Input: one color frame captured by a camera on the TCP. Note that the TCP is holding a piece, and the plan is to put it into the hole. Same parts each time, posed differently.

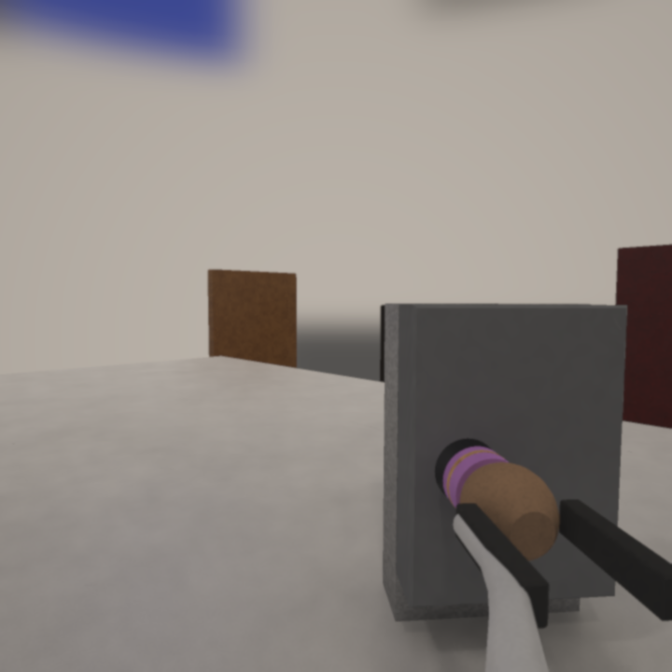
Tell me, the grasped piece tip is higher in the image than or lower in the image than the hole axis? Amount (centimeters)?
0.0 cm
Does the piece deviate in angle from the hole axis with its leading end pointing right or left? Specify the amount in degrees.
0 deg

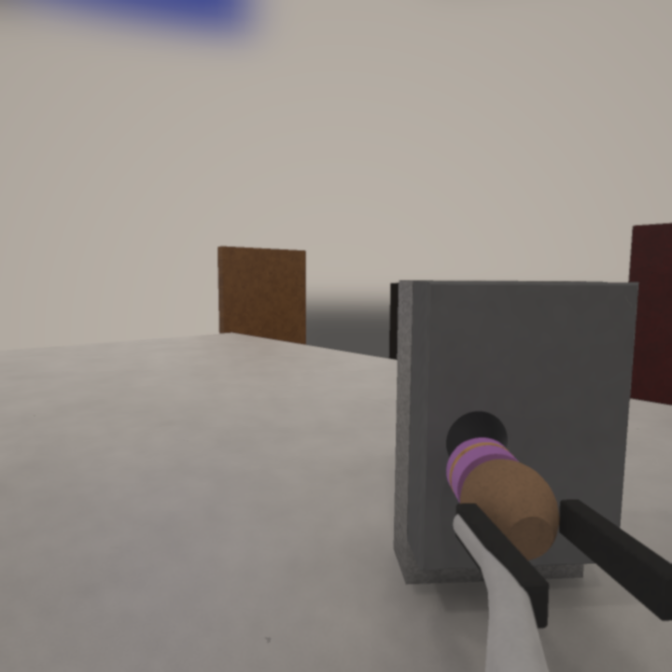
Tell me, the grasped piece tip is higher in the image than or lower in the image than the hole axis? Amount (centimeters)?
0.3 cm lower
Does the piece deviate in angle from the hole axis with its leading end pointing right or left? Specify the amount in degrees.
2 deg right

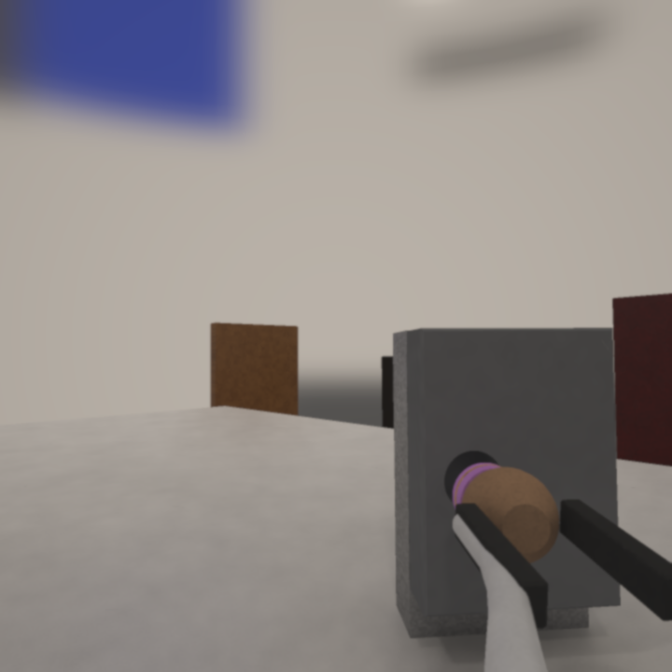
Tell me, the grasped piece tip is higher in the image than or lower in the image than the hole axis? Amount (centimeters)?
0.0 cm
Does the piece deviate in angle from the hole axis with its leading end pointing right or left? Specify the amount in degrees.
8 deg right

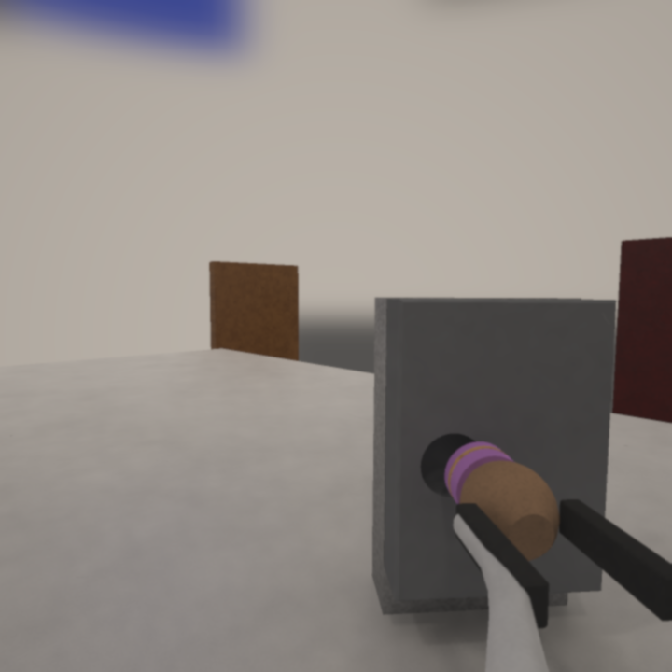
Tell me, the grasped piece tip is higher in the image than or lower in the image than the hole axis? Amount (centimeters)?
0.0 cm
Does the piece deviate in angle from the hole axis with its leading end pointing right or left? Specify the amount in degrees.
1 deg right

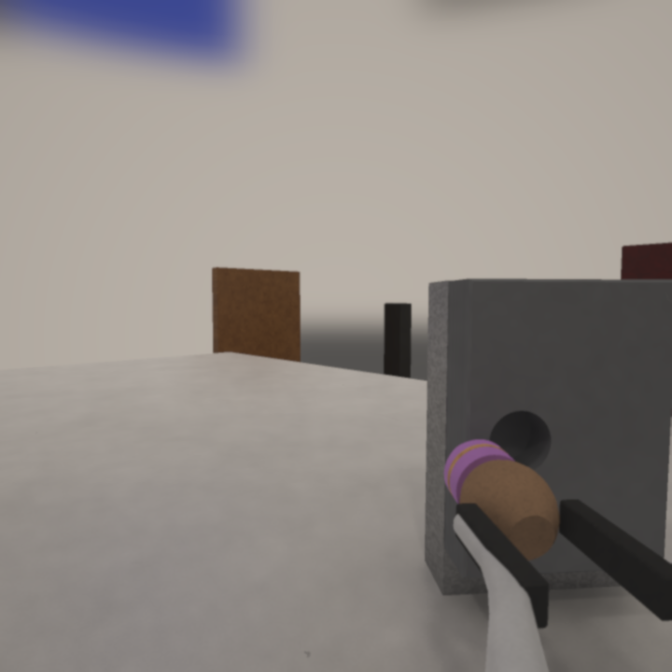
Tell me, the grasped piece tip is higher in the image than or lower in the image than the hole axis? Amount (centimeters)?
0.5 cm lower
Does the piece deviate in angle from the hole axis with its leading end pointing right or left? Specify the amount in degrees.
1 deg right

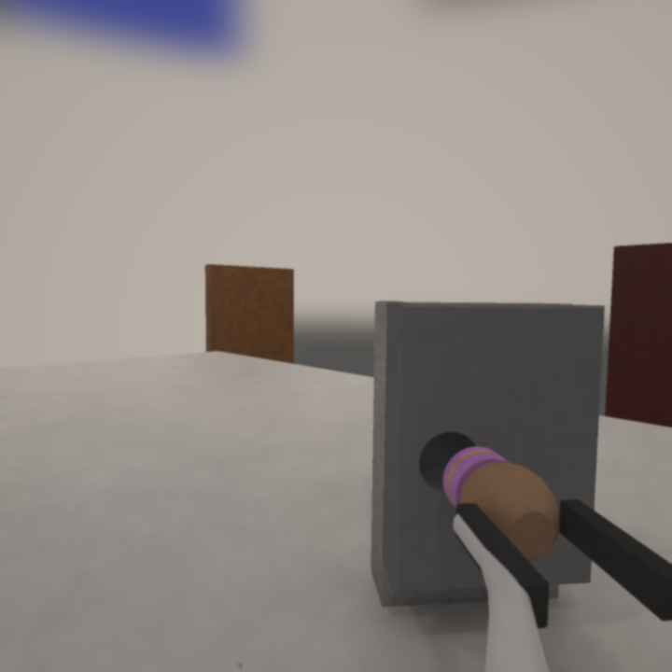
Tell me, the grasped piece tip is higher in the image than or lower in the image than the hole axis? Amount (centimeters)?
0.0 cm
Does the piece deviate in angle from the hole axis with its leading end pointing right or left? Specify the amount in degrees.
0 deg

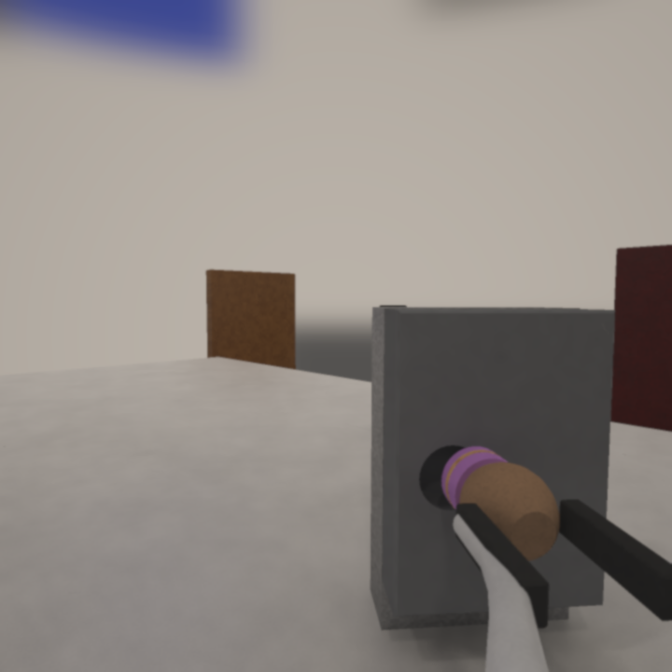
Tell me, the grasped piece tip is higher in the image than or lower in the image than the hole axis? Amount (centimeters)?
0.1 cm higher
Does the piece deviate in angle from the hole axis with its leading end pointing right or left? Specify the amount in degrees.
1 deg left

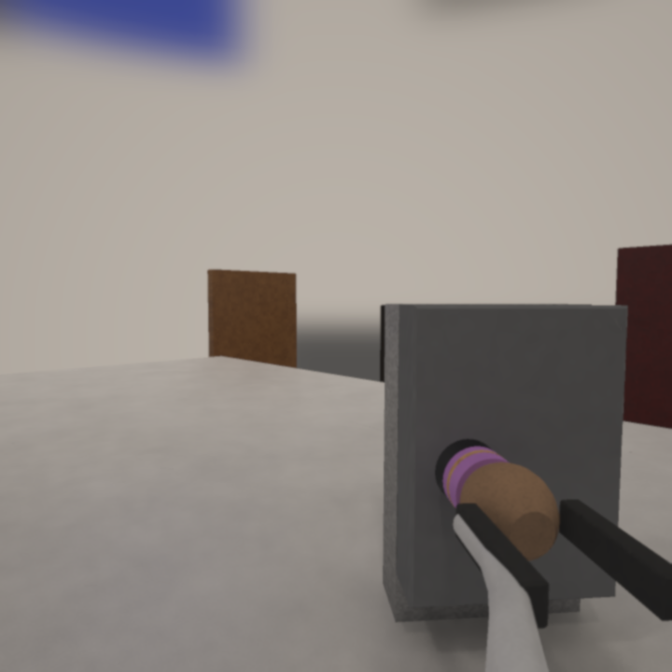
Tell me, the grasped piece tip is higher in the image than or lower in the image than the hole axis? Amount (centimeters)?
0.0 cm
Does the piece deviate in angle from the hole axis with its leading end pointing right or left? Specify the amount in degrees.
0 deg
